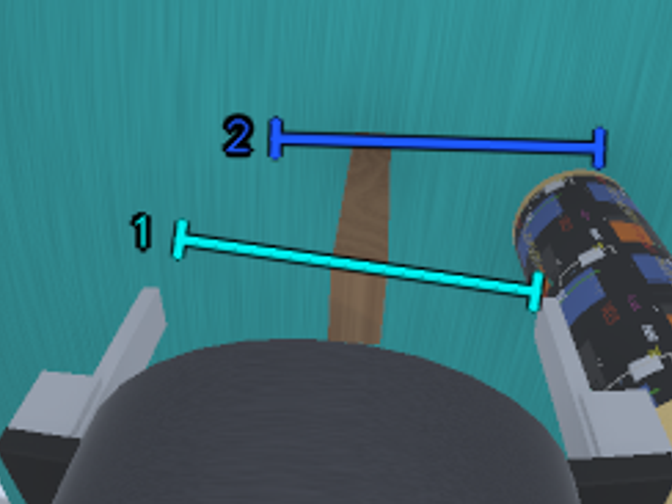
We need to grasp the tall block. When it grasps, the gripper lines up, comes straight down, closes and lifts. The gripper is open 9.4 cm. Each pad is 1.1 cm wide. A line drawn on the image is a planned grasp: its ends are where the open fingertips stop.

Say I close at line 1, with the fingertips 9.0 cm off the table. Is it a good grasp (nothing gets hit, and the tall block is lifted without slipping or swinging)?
Yes.
